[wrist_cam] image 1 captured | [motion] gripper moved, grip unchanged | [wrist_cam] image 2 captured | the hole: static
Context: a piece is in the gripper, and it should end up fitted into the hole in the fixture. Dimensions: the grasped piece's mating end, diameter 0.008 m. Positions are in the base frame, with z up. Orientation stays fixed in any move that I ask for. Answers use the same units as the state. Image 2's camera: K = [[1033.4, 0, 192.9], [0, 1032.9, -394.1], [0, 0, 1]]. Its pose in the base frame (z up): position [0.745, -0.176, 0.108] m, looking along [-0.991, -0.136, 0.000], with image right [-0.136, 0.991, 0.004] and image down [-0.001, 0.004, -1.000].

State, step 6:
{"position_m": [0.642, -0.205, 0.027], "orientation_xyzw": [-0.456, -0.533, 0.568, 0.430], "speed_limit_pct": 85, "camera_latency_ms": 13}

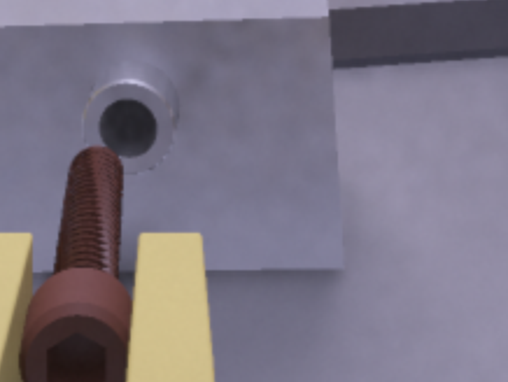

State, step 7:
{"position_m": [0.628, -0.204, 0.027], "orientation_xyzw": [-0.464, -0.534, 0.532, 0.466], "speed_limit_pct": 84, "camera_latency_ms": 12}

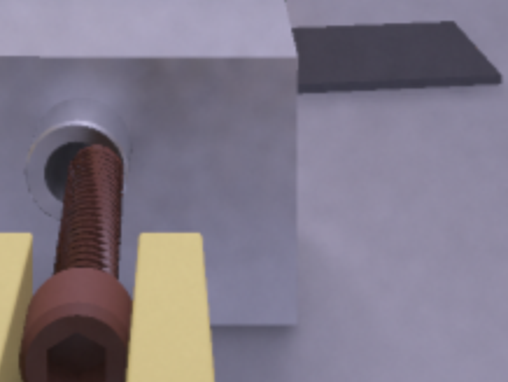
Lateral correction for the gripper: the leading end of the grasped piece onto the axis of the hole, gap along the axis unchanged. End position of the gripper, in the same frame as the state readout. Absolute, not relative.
[0.628, -0.207, 0.026]

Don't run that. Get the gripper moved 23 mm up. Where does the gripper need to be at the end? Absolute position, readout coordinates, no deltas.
[0.628, -0.204, 0.050]

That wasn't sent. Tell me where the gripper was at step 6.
[0.642, -0.205, 0.027]
